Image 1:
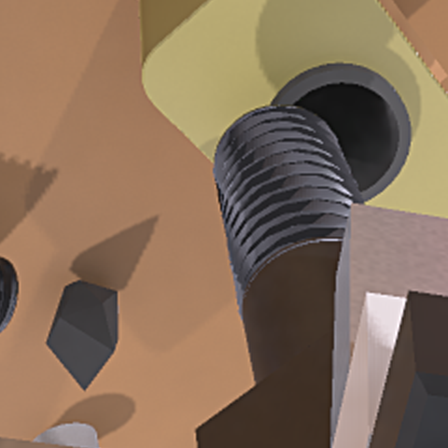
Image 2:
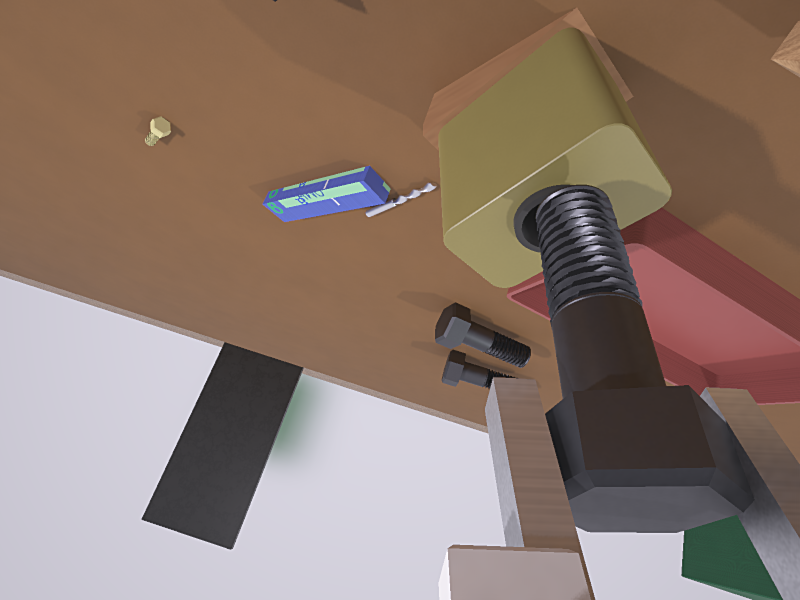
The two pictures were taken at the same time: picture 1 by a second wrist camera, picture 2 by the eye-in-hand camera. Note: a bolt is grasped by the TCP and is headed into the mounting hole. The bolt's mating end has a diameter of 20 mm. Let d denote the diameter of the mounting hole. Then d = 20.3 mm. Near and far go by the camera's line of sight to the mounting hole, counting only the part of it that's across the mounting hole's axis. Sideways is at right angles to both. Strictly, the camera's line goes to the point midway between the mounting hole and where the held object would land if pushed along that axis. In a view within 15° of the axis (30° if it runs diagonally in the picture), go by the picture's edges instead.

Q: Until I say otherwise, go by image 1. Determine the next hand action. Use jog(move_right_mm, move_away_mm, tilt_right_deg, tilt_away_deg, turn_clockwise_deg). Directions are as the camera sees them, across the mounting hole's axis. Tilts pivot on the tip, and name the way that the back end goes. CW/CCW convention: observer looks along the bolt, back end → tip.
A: jog(10.1, 4.6, 0, -3, 0)
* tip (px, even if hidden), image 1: (276, 161)
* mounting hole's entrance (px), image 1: (338, 143)
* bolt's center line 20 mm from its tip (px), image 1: (298, 233)
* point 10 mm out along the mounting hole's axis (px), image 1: (350, 170)
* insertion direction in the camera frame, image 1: [-0.20, -0.59, 0.78]
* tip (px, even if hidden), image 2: (572, 211)
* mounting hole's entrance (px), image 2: (556, 224)
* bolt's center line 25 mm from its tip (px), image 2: (588, 282)
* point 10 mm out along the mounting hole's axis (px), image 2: (562, 247)
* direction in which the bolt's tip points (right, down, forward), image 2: [0.07, -0.78, 0.62]
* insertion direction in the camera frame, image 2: [0.02, -0.77, 0.64]
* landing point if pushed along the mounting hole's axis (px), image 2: (566, 193)
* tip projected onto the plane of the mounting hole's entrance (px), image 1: (270, 140)
